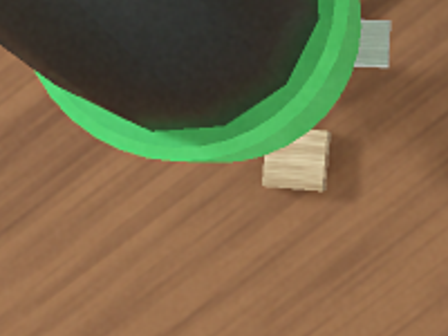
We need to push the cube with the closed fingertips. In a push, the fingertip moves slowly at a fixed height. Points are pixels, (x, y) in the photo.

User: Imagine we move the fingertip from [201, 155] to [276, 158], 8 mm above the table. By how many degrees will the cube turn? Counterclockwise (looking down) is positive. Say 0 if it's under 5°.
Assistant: 0
